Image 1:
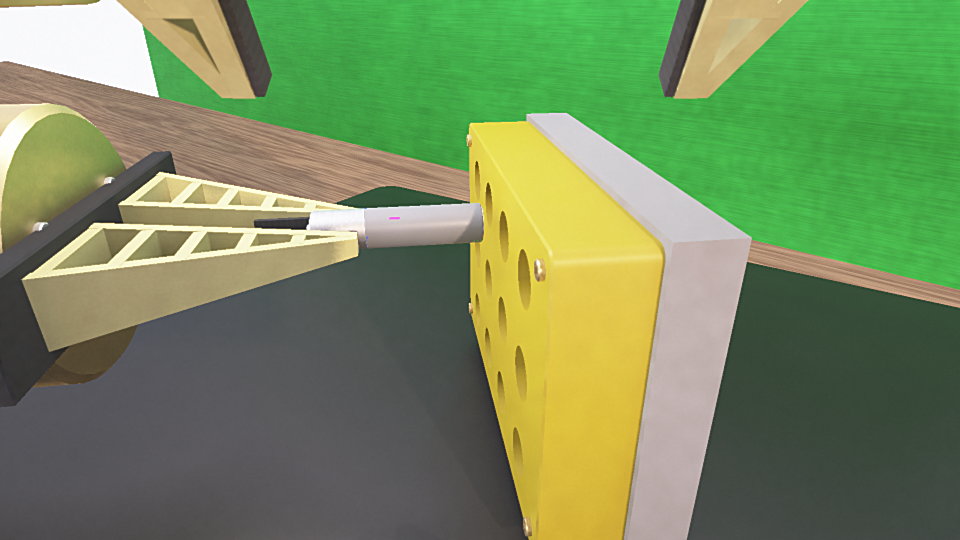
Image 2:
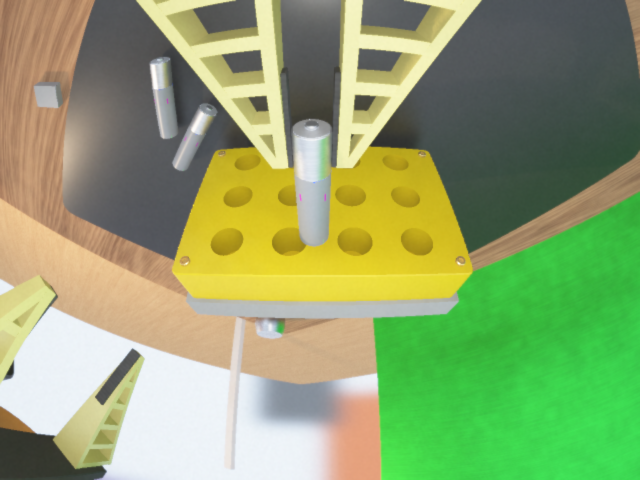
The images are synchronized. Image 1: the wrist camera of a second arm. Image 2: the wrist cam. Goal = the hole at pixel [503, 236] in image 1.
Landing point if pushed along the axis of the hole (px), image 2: (314, 242)

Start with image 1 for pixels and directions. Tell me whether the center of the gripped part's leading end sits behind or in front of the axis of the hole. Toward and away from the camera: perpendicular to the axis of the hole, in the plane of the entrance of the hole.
Behind

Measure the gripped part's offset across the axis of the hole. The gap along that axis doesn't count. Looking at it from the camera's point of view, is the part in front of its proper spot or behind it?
behind
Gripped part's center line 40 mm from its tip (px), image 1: (328, 230)
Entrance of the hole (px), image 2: (289, 241)
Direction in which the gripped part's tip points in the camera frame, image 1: [0.99, -0.06, 0.13]
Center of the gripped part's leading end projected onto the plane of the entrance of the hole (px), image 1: (497, 221)
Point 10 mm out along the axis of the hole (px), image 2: (287, 224)
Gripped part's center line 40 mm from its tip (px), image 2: (312, 141)
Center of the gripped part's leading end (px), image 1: (481, 222)
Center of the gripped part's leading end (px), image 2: (314, 235)
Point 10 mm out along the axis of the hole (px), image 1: (464, 239)
